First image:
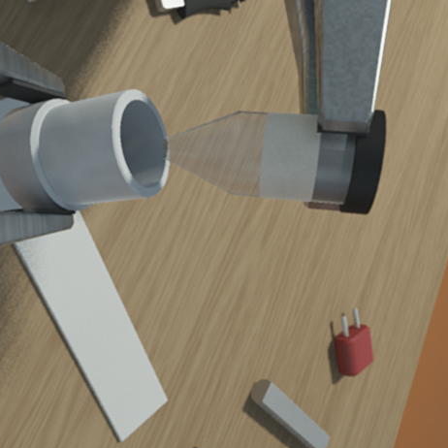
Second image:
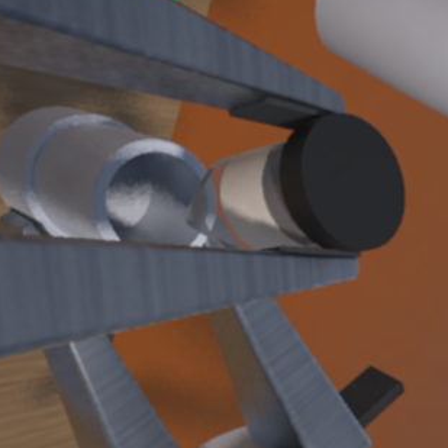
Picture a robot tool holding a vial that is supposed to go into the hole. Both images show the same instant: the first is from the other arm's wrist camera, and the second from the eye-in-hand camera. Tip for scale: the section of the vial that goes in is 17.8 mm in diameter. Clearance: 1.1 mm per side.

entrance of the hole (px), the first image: [144, 144]
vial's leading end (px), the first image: [165, 148]
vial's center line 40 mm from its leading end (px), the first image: [349, 162]
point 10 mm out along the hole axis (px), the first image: [182, 138]
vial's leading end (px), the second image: [196, 218]
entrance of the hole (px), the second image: [159, 205]
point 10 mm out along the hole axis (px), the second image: [191, 216]
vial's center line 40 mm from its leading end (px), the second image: [336, 187]
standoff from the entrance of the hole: 6.8 mm
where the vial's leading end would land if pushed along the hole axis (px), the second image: [175, 211]
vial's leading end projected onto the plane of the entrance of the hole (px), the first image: [139, 152]
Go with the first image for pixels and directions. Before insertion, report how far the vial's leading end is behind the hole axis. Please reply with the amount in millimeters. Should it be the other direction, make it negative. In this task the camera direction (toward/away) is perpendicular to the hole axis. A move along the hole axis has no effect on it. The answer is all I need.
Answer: -2.9
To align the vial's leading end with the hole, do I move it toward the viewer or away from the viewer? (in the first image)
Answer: away
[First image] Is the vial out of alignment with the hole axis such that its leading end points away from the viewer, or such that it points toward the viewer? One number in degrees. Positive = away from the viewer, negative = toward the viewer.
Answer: -14
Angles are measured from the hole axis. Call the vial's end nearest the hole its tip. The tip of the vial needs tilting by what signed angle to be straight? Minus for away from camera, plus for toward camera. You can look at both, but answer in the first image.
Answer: -14°
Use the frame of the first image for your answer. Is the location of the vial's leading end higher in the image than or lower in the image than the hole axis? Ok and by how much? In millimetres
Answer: lower, 1.5 mm
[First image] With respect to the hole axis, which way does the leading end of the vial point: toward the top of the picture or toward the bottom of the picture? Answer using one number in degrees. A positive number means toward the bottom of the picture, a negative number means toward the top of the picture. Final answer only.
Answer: -12
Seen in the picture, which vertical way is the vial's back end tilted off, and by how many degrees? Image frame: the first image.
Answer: Down, 12°
